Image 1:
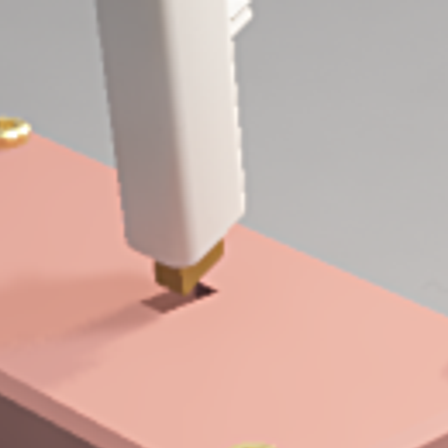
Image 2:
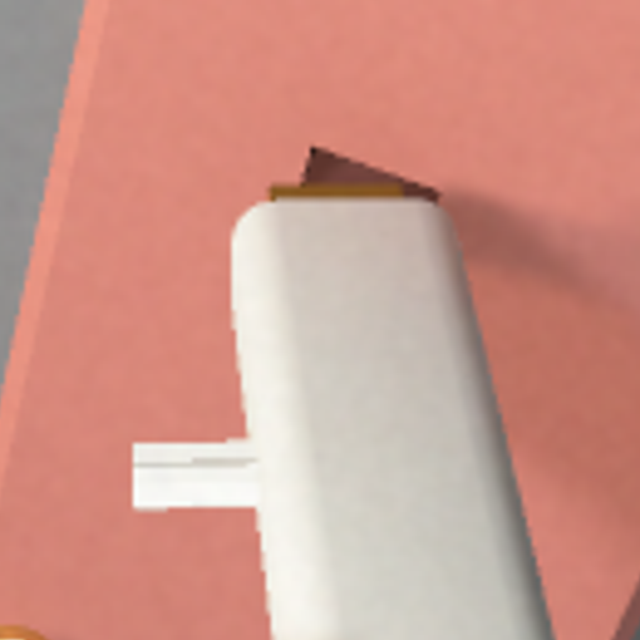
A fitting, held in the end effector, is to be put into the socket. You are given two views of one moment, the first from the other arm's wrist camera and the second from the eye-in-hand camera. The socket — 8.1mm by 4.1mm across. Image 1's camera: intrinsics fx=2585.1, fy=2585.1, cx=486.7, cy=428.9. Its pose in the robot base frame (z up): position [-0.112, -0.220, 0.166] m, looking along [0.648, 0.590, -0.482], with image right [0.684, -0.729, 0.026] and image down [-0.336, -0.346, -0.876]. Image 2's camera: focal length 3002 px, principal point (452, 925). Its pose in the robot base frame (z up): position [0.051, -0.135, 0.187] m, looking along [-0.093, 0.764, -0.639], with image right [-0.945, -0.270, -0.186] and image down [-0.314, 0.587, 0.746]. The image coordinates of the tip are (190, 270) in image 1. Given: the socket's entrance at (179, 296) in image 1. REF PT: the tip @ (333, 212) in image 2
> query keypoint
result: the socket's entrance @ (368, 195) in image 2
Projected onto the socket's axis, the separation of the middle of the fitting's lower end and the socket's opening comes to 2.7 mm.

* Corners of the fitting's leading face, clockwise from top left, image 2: (267, 183), (400, 182), (397, 240), (267, 242)
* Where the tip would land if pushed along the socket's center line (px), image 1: (191, 292)

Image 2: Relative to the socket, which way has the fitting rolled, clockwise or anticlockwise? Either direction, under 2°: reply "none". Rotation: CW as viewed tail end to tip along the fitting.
Anticlockwise

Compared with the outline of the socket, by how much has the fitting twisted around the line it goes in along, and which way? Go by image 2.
Anticlockwise, 13°.

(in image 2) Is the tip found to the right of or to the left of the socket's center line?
Left
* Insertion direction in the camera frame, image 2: [0.19, -0.75, 0.64]
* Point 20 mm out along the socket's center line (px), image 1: (173, 126)

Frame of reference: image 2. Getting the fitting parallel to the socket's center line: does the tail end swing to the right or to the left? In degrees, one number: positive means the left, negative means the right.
14

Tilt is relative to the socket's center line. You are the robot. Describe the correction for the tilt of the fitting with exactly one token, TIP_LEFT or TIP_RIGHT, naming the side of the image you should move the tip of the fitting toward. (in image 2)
TIP_RIGHT
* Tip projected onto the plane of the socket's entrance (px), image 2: (342, 185)
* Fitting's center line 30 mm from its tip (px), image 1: (168, 57)
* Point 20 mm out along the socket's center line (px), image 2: (295, 409)

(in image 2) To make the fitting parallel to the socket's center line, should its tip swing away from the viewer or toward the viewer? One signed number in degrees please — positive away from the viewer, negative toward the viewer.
-13
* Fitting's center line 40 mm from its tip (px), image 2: (404, 605)

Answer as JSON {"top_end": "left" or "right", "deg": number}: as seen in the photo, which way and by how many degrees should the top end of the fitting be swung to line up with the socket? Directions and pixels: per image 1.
{"top_end": "right", "deg": 3}

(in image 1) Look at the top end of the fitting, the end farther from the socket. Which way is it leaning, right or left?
Left
